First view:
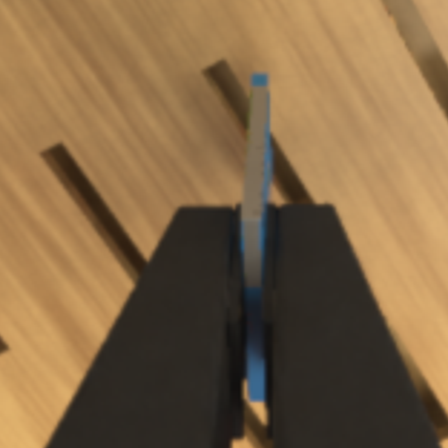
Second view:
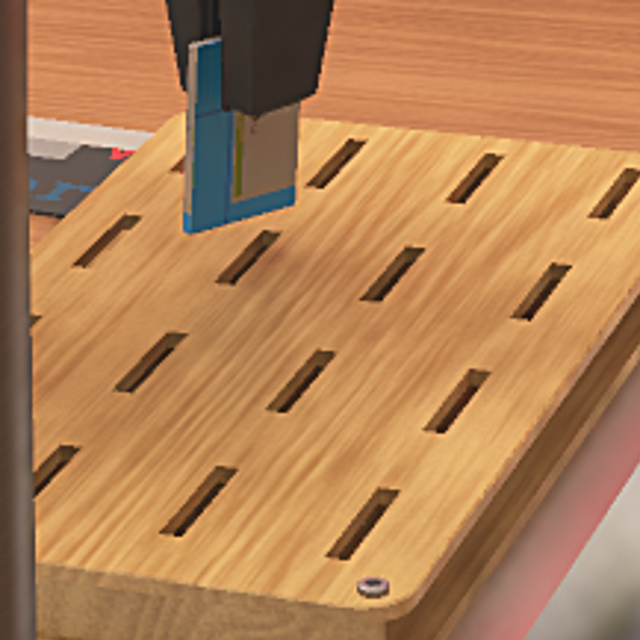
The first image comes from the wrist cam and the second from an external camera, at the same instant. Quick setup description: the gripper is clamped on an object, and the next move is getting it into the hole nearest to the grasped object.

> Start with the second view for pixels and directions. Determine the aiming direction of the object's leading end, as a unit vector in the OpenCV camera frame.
[0.00, 0.85, 0.53]

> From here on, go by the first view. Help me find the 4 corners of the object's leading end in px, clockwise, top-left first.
(252, 72), (268, 72), (272, 229), (257, 230)

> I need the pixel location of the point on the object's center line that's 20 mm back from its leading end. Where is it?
(258, 246)

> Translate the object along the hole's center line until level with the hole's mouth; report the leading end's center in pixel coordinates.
(263, 128)

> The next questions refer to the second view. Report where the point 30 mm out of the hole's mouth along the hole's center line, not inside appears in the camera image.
(248, 85)

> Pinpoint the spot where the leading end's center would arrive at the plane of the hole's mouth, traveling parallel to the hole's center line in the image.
(239, 258)

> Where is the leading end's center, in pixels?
(239, 219)

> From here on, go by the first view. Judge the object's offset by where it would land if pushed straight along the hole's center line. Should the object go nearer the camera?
No

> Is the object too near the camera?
Yes

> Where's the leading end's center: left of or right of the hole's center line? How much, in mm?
0.5 mm right

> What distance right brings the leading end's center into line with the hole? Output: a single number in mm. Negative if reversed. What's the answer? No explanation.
-0.5

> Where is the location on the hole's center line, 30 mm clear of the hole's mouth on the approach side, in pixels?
(253, 266)

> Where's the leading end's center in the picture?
(262, 153)

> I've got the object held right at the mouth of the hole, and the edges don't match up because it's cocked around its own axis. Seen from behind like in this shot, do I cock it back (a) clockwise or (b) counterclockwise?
b

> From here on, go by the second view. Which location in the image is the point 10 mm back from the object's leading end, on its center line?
(241, 161)

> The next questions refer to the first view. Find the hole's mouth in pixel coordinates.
(259, 138)

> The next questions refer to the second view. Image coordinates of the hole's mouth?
(248, 257)

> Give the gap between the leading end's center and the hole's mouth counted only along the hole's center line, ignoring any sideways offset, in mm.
7.1

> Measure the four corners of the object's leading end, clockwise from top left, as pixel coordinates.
(182, 232), (286, 202), (295, 205), (190, 235)

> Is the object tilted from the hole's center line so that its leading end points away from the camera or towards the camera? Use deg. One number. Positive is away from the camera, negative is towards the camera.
-1

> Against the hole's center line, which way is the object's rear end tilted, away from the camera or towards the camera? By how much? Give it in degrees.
1° away
